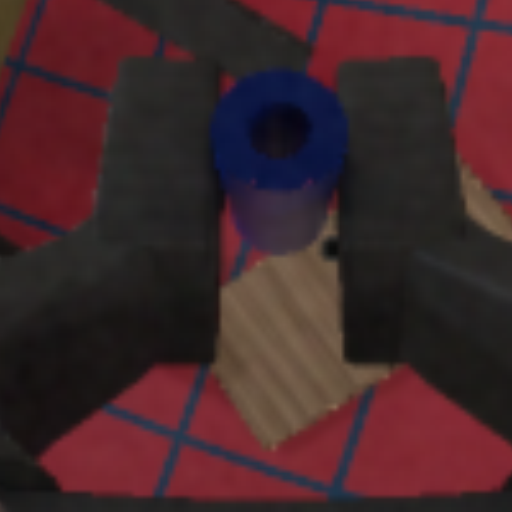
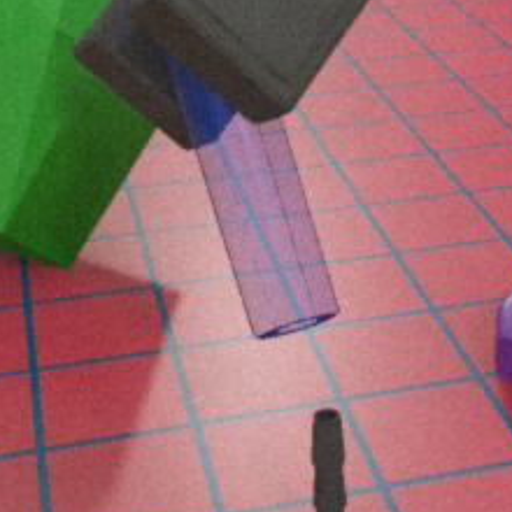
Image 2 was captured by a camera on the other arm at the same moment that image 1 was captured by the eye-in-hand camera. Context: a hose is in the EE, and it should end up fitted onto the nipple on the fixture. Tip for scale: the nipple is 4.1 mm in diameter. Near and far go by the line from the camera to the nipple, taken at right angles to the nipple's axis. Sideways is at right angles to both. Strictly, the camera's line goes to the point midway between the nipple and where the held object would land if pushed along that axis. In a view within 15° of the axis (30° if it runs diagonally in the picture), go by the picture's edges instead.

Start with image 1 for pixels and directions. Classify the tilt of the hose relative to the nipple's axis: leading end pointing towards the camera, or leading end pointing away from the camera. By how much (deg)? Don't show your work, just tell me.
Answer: 26 degrees away

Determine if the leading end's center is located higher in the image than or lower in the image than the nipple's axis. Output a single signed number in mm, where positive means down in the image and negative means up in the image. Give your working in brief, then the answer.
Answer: Leading end at (279, 213), nipple at (332, 248)
Gap along the axis ≈ 12.7 mm
Pushed straight on, it lands at (333, 221)
Its miss has a component of 26.3 px up in the image
Scale that way ≈ 8.29 px/mm
Offset = 26.3 / 8.29 = 3.2 mm
So: -3.2
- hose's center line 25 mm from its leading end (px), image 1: (279, 182)
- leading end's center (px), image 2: (297, 325)
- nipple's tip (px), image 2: (326, 415)
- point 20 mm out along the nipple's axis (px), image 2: (321, 256)
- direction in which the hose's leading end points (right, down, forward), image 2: [0.28, 0.95, 0.13]
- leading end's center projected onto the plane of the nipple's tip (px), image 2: (301, 424)

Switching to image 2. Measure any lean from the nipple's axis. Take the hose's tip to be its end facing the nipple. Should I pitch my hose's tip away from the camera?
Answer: Yes.

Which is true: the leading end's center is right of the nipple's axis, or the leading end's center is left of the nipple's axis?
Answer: left

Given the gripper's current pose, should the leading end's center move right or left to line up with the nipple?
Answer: right
